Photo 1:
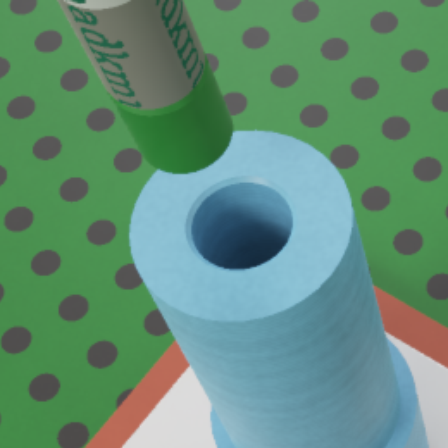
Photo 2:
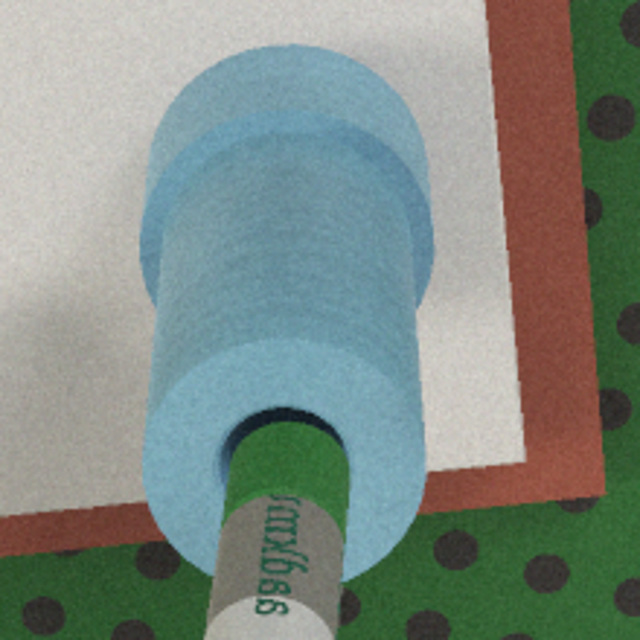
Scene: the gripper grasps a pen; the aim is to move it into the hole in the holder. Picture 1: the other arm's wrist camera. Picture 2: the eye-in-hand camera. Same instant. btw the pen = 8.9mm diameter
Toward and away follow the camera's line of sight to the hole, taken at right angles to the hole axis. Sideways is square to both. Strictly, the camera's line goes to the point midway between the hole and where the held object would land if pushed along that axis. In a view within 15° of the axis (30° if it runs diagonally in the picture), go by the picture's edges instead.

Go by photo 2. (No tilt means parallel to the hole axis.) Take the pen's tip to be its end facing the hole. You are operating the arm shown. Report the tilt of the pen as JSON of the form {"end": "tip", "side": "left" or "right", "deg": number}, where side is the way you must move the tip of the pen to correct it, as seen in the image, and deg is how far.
{"end": "tip", "side": "left", "deg": 3}
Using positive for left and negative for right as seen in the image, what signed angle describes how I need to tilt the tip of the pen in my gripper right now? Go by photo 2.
3°
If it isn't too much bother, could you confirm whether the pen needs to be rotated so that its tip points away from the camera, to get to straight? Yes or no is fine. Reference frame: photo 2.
Yes
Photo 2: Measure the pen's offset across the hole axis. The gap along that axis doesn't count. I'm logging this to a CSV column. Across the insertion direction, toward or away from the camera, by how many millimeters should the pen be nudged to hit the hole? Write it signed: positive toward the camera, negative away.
-4.7
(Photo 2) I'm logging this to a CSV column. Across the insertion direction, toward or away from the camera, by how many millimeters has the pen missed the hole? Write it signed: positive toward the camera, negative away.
4.7
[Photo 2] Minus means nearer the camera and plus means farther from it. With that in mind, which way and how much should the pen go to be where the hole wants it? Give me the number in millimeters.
+4.7 mm
